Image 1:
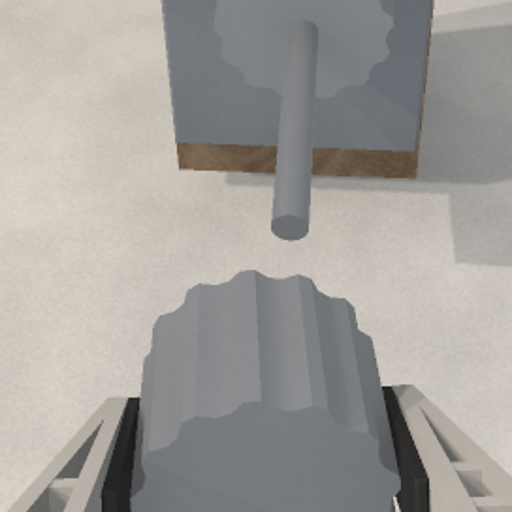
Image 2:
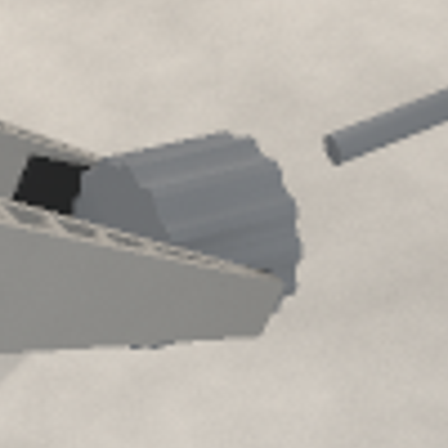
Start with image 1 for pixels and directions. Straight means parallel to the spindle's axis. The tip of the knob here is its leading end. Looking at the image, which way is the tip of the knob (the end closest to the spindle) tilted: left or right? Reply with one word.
left

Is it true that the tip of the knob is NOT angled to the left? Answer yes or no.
no

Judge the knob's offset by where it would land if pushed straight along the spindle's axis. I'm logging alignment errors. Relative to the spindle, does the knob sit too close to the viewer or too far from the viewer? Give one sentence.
It sits too far from the viewer.

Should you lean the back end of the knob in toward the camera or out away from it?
away

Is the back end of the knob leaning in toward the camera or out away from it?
toward

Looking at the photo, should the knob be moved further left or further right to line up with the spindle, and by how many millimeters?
Further right, 2.7 mm

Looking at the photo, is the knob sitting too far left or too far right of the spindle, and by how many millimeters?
Too far left, 2.7 mm

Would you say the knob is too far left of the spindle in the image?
Yes
